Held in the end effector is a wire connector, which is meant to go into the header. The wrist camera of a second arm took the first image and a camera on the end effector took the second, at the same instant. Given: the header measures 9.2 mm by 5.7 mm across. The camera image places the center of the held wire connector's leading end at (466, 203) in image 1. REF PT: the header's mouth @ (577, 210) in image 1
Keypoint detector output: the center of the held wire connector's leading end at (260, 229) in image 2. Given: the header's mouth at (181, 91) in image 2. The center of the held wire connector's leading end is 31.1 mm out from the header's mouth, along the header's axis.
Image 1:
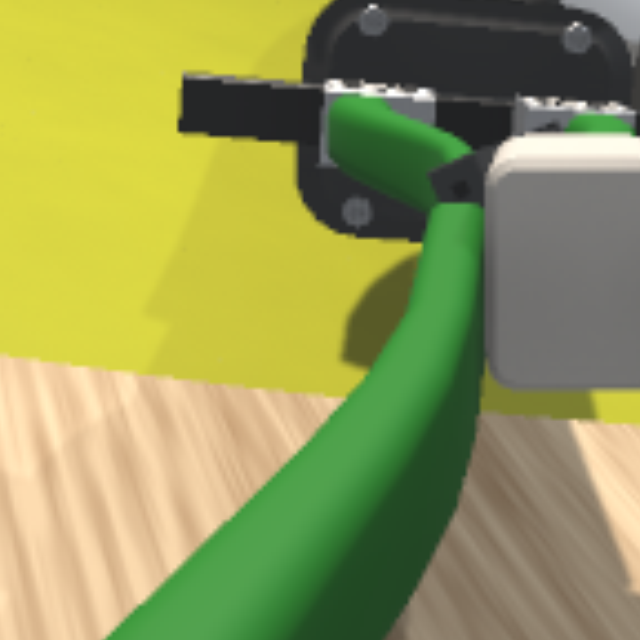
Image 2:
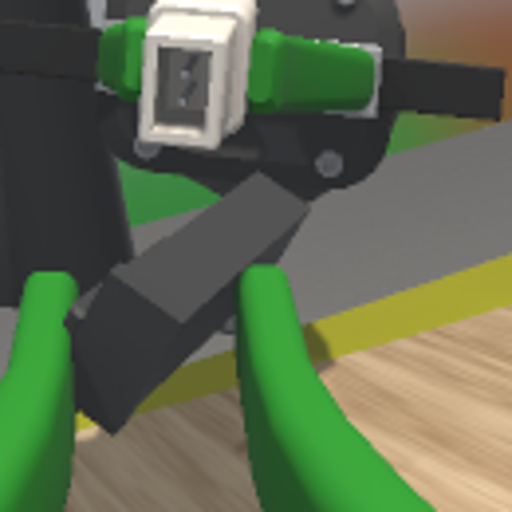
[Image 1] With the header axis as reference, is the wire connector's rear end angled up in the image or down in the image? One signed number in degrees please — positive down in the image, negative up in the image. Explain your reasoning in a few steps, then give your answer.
Leading end at (466, 203)
10 mm back along its center line: (499, 191)
If it were straight, that would be at (473, 187)
The difference has a component of 3.2 px down in the image
At about 9.47 px/mm, that's 3.2 / 9.47 = 0.3 mm
Its rear end leans asin(0.3 / 10) = 2° that way, so its leading end points up in the image
Answer: 2
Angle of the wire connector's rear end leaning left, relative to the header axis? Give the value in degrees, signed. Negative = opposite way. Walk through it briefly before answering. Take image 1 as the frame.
Leading end at (466, 203)
10 mm back along its center line: (499, 191)
If it were straight, that would be at (473, 187)
The difference has a component of 26.1 px right
At about 9.66 px/mm, that's 26.1 / 9.66 = 2.7 mm
Its rear end leans asin(2.7 / 10) = 16° that way, so its leading end points left
Answer: -16
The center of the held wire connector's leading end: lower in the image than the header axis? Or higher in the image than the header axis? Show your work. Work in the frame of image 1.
Leading end at (466, 203), header at (577, 210)
Gap along the axis ≈ 31.1 mm
Pushed straight in, it lands at (440, 268)
Its miss has a component of 58.1 px down in the image
Scale that way ≈ 12.41 px/mm
Offset = 58.1 / 12.41 = 4.7 mm
Answer: lower
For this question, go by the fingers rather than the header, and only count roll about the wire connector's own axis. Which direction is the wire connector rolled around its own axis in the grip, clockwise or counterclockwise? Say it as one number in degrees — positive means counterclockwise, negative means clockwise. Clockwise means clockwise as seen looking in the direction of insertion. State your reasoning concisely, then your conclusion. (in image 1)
Across its leading end, its midline runs from (448, 161) to (485, 245)
Square in the fingers, that would run from (470, 158) to (462, 248)
So it's rolled about 30° clockwise
Answer: -30
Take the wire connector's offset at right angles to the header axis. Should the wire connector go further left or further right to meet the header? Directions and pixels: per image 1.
right
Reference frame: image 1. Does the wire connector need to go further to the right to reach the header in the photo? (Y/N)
Y
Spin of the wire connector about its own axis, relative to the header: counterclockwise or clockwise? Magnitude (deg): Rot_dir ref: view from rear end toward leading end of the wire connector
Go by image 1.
clockwise, 25°
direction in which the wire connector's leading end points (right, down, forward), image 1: [-0.27, 0.00, -0.96]
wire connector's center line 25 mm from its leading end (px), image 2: (141, 331)
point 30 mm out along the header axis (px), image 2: (141, 160)
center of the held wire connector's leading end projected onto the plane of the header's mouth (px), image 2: (279, 144)
